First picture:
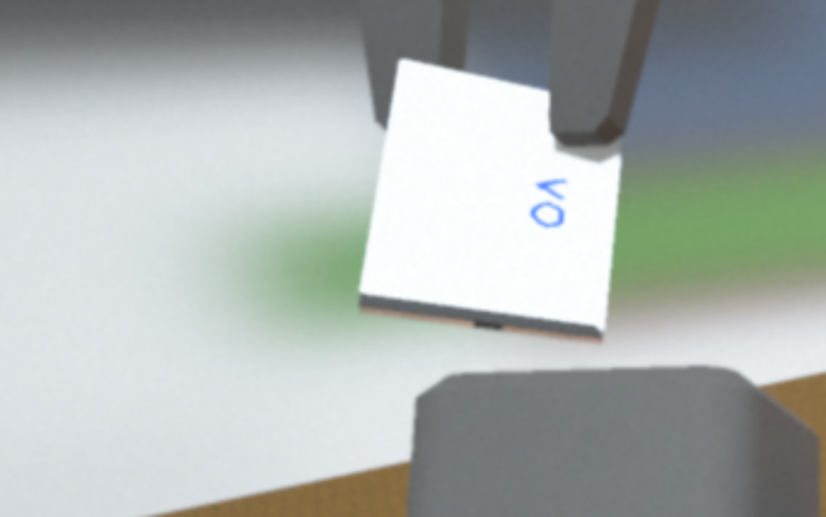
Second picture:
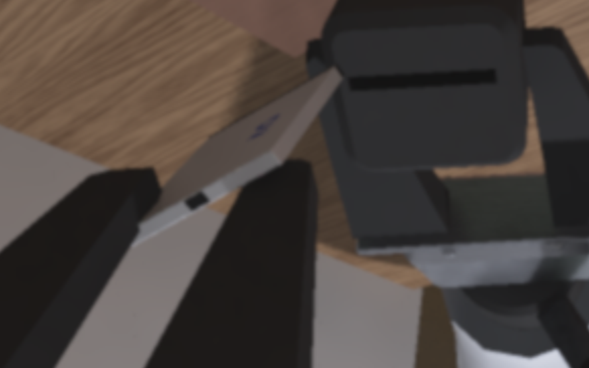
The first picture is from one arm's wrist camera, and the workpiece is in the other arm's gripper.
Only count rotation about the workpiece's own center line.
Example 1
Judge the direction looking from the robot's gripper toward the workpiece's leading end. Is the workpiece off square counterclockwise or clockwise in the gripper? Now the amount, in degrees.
26.6° counterclockwise
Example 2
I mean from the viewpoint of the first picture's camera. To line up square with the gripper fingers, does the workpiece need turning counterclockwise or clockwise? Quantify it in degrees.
26.6° counterclockwise
